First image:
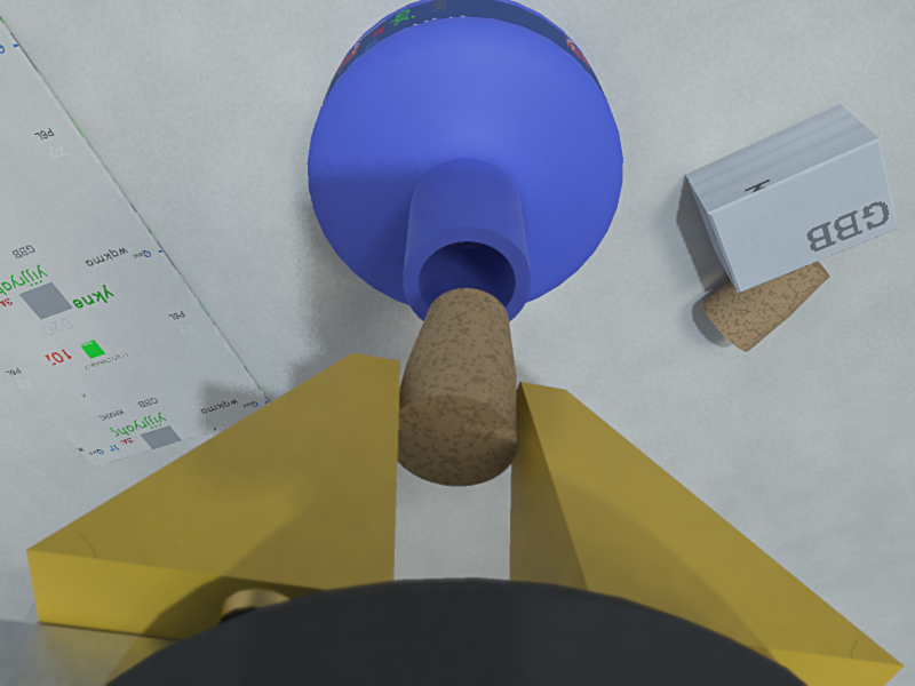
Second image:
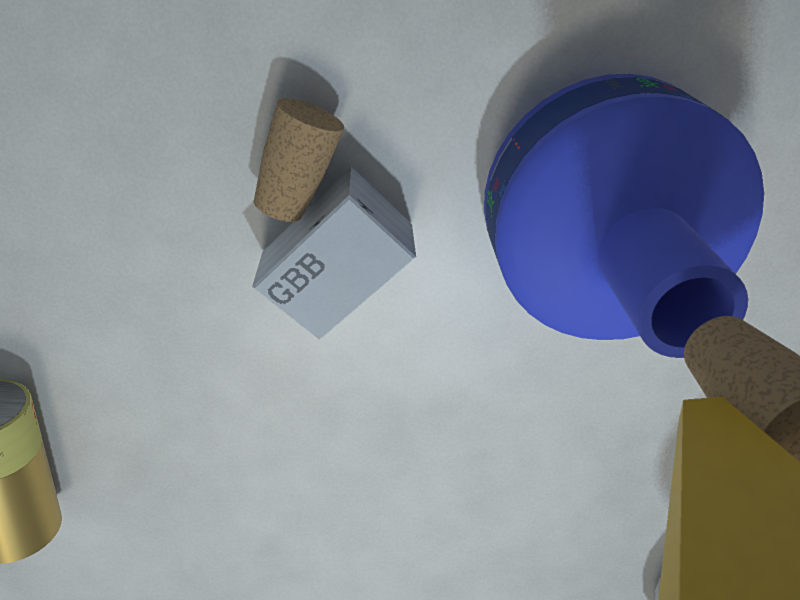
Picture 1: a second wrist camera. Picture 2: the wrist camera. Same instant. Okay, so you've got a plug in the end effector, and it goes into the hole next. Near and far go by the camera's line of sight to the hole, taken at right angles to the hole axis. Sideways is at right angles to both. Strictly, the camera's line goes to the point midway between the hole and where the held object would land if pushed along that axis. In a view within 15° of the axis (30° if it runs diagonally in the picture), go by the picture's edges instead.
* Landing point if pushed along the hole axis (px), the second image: (692, 313)
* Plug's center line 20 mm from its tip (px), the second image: (789, 417)
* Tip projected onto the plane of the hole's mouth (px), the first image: (467, 283)
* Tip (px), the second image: (717, 346)
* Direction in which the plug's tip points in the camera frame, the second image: [-0.12, -0.46, 0.88]

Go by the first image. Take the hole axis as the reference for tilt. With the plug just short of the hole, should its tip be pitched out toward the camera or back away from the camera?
Back away from the camera
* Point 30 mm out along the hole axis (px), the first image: (469, 409)
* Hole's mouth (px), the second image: (692, 313)

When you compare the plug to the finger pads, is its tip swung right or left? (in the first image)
Right
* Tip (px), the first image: (467, 322)
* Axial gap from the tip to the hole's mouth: 10.7 mm

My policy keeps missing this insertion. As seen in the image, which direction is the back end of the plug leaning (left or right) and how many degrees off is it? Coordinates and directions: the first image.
Left, 5 degrees

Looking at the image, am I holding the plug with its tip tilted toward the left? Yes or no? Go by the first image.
No
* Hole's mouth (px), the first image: (467, 284)
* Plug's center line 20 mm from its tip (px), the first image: (455, 415)
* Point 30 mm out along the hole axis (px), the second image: (775, 420)
